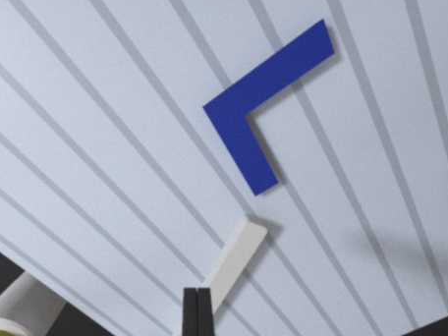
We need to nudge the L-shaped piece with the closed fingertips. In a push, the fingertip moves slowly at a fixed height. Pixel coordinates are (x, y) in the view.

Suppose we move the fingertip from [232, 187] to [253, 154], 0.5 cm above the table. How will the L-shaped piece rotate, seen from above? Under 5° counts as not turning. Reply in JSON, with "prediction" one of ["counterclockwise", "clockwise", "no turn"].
{"prediction": "counterclockwise"}
